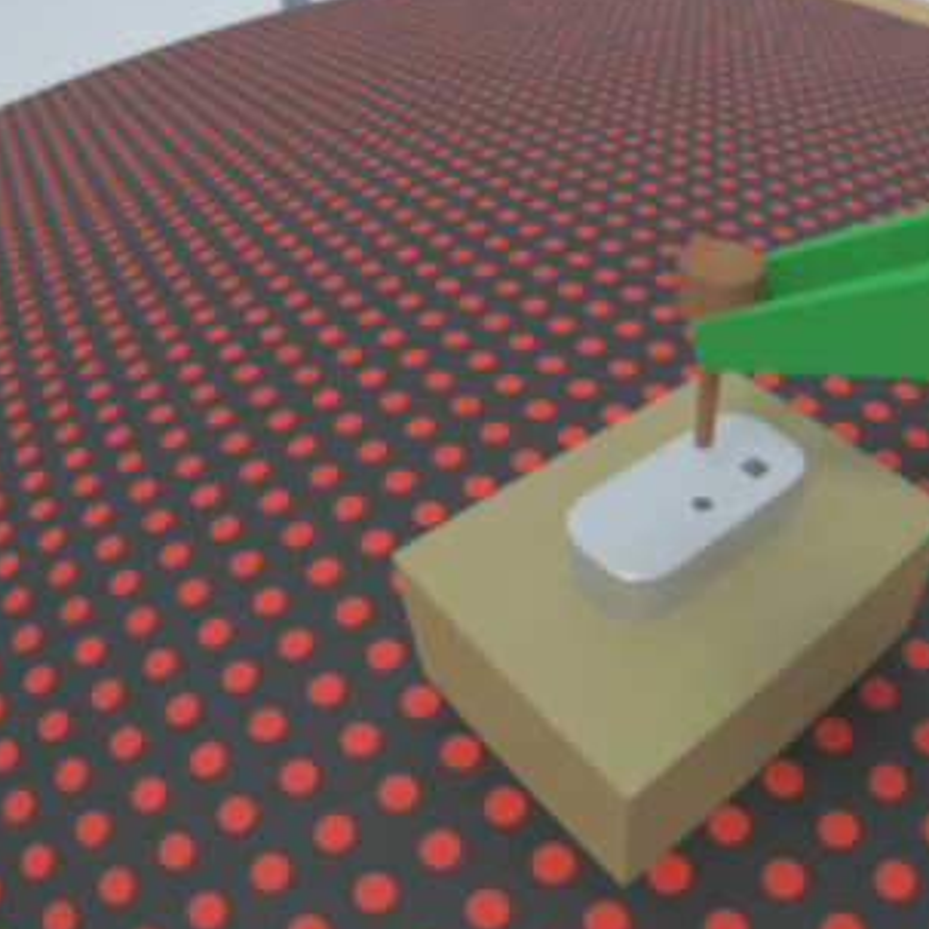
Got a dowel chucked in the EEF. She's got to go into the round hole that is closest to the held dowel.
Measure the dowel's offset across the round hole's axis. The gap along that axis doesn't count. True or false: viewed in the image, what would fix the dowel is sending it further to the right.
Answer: True
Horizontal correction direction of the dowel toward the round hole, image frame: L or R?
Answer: R
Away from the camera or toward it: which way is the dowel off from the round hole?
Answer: away
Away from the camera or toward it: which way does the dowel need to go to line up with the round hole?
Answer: toward
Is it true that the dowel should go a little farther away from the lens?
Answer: No
